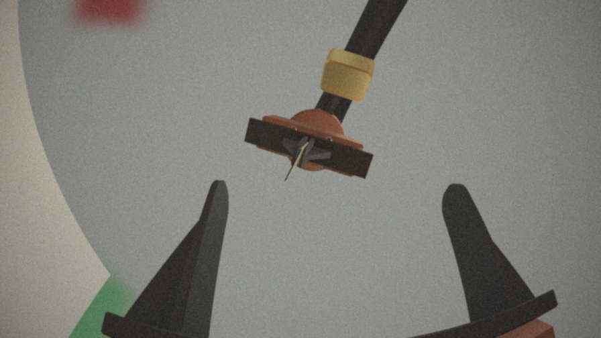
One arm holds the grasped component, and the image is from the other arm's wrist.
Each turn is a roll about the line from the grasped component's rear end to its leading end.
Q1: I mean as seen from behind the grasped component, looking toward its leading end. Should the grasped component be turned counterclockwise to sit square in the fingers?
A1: No
